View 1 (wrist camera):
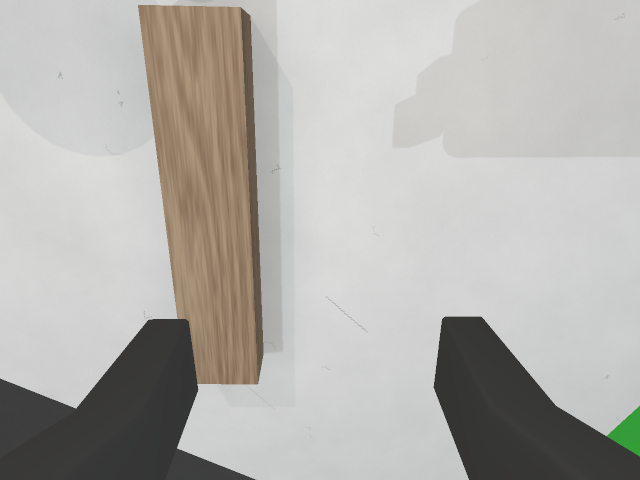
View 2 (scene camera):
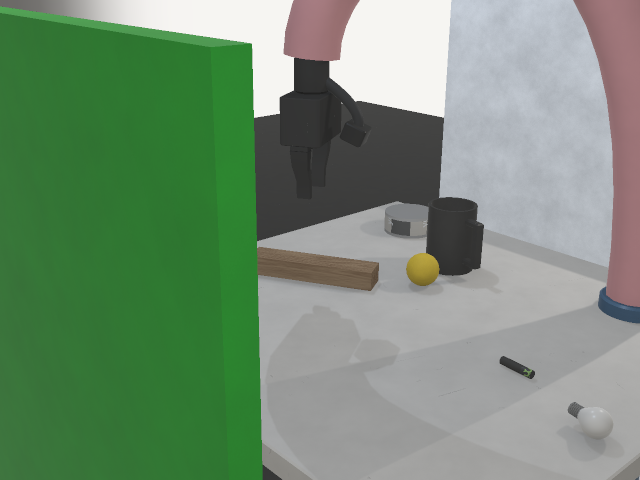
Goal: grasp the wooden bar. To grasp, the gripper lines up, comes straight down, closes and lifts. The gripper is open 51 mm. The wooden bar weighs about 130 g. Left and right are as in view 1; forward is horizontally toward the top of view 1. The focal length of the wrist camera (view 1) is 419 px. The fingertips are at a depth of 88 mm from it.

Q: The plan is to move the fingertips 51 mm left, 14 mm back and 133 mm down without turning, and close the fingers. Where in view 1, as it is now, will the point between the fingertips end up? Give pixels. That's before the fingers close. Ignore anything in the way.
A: [215, 217]

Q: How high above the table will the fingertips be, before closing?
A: 16 mm

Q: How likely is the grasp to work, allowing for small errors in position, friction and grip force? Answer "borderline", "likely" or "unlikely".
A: likely
